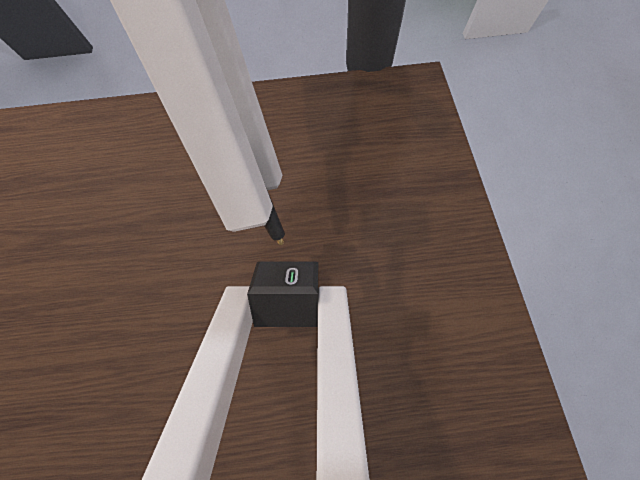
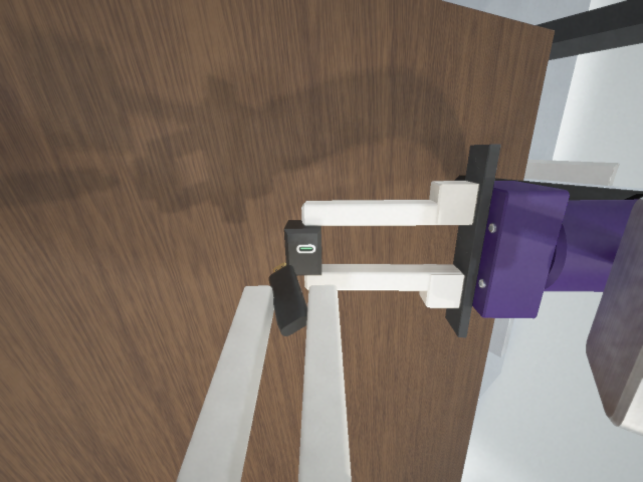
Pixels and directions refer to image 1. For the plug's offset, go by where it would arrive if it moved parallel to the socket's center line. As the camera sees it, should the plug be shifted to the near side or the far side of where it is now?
the near side
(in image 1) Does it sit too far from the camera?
Yes.
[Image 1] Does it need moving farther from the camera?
No.
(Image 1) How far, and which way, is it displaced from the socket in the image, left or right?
4.4 mm left
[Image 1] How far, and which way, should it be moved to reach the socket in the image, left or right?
4.4 mm right
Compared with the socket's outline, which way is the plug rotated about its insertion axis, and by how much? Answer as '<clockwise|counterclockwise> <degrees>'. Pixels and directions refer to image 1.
counterclockwise 27.7
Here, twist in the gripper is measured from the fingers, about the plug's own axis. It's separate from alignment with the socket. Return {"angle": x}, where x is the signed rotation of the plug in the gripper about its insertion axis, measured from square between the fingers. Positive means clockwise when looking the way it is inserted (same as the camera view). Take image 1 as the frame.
{"angle": -26.3}
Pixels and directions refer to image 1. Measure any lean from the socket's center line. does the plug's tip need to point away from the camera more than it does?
no
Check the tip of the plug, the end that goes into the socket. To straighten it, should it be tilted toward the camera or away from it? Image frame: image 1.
Toward the camera
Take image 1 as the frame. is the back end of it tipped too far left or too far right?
left
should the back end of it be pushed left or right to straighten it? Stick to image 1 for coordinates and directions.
right
